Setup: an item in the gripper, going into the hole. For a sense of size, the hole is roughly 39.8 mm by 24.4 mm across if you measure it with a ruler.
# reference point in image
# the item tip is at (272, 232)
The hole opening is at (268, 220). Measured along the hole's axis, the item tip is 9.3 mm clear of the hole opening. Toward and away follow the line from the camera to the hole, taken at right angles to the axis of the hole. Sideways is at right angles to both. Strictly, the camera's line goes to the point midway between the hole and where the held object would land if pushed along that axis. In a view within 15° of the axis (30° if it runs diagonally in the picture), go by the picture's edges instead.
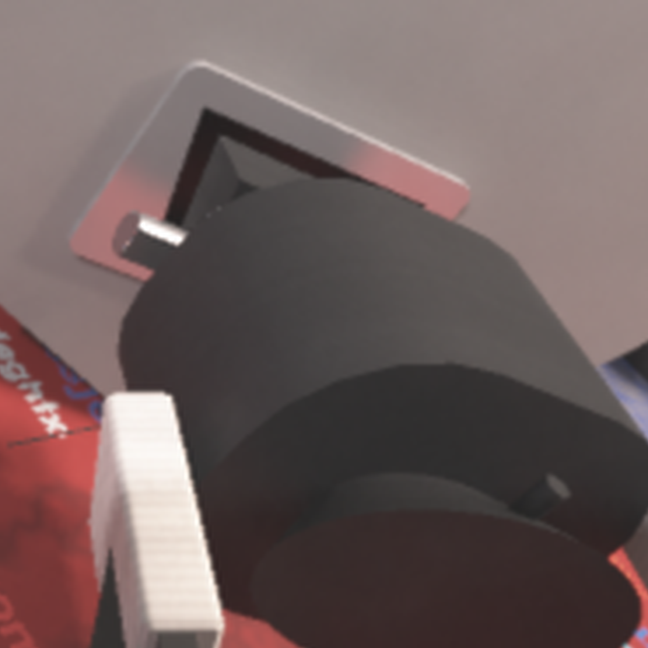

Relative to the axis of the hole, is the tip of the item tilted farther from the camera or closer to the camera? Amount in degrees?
Closer, 2 degrees

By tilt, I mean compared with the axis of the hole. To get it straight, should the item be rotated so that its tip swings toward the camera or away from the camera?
Away from the camera

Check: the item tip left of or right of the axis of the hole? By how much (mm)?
Left, 0.1 mm

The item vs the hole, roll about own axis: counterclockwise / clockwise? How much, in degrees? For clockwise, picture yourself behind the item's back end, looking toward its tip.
Clockwise, 2 degrees

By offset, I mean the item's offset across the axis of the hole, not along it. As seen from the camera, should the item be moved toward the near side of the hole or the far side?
far

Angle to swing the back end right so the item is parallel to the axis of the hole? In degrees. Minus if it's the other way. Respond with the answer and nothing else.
-1

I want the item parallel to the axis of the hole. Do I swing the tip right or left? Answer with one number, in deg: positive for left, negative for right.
-1
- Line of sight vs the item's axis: 42 degrees
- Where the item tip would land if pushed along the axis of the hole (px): (255, 194)
